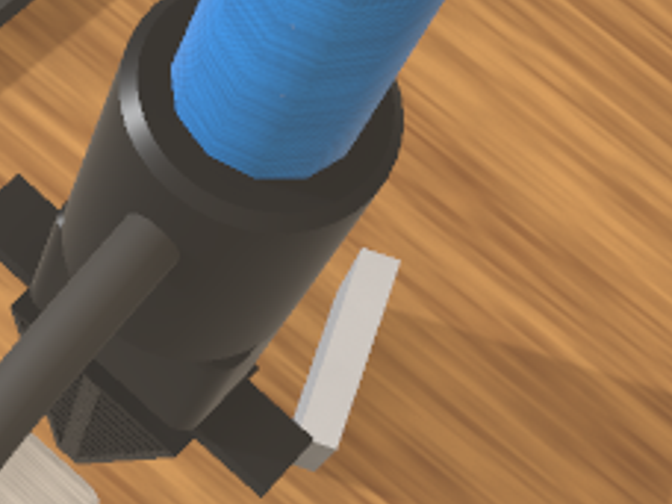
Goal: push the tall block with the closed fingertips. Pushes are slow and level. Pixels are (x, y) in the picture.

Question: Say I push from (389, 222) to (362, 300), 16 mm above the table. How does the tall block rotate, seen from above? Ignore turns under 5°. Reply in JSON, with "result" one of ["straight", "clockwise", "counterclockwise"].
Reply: {"result": "straight"}
